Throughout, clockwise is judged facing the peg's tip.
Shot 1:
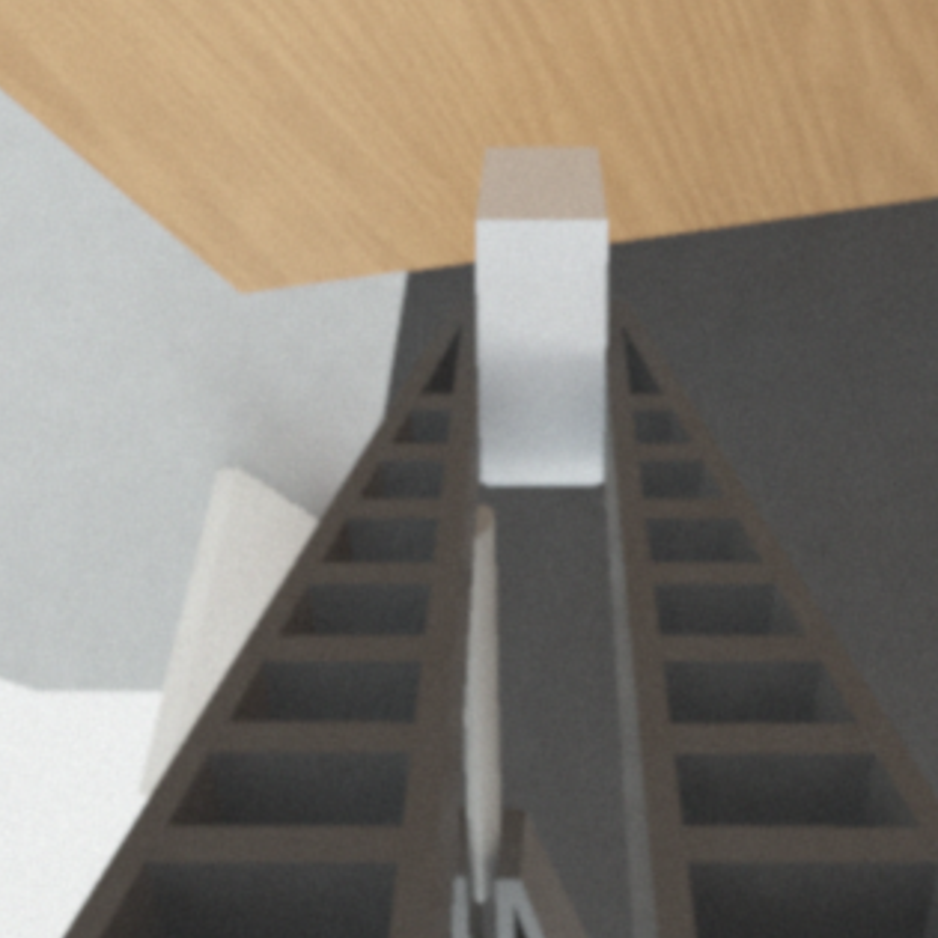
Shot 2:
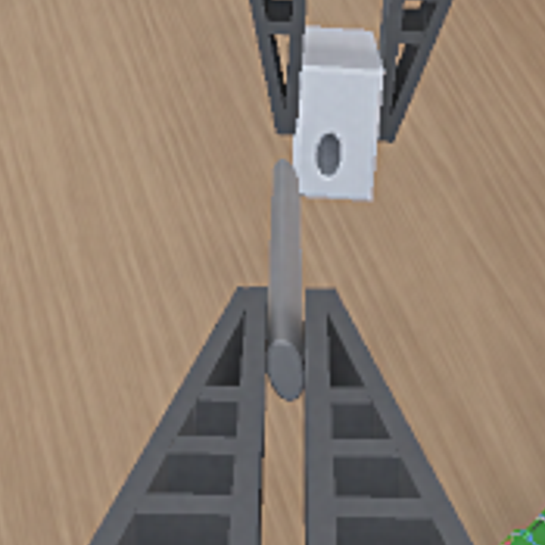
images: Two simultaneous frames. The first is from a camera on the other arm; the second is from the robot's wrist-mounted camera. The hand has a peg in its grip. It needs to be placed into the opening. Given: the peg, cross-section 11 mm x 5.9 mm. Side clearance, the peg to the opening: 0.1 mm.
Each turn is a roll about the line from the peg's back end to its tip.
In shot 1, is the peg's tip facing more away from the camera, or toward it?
toward
